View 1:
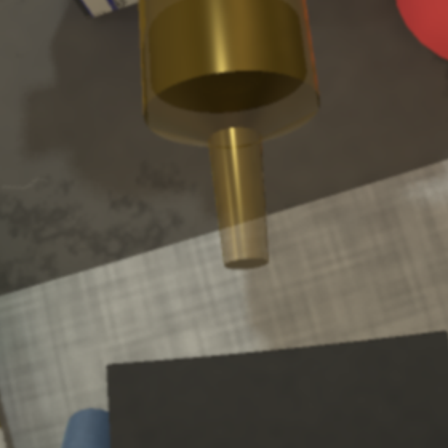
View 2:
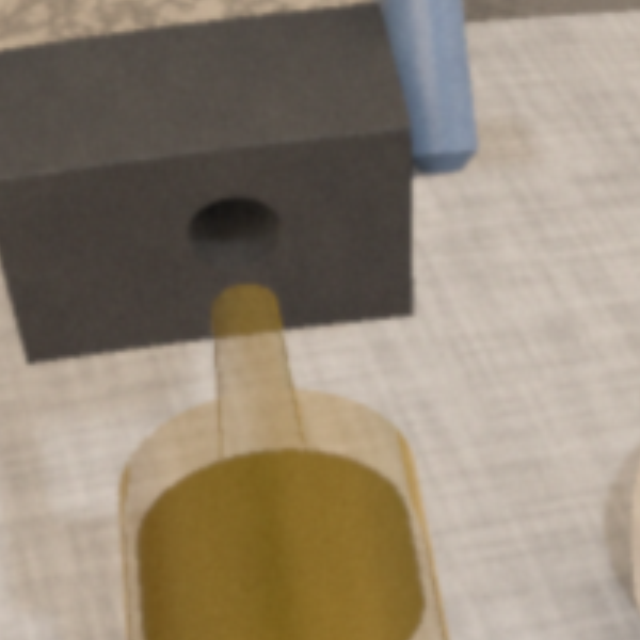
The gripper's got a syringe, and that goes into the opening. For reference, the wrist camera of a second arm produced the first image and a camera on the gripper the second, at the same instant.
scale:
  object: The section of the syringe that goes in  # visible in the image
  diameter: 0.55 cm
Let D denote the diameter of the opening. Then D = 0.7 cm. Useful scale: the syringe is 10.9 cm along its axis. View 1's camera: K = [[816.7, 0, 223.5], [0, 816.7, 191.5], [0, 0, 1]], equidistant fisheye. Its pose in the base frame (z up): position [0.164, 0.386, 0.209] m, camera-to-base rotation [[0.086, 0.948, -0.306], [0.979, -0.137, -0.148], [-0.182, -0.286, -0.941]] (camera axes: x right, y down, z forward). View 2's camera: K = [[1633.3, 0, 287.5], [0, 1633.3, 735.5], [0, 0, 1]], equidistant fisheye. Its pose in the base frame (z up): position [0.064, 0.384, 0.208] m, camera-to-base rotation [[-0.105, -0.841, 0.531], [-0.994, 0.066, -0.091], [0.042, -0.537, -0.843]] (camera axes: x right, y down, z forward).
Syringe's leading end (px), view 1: (246, 264)
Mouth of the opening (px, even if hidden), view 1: (256, 362)
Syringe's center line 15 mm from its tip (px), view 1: (233, 123)
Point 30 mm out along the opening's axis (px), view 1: (230, 84)
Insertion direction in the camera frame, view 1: [0.08, 0.94, -0.33]
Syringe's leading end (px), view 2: (244, 307)
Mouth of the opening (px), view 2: (233, 233)
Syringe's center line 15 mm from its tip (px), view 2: (265, 474)
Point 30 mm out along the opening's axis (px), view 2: (274, 559)
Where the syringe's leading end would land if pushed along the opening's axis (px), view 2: (233, 216)
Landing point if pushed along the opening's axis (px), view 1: (255, 360)
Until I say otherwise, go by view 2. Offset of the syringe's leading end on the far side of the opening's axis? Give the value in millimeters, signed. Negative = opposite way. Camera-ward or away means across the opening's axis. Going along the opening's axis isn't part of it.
-2
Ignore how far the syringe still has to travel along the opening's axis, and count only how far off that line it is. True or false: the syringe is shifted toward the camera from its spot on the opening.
True
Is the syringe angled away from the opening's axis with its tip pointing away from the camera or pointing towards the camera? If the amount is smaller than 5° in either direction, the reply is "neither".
neither
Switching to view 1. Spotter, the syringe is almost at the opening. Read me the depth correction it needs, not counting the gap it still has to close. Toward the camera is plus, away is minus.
-2 mm
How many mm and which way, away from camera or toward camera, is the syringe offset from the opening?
2 mm toward the camera.
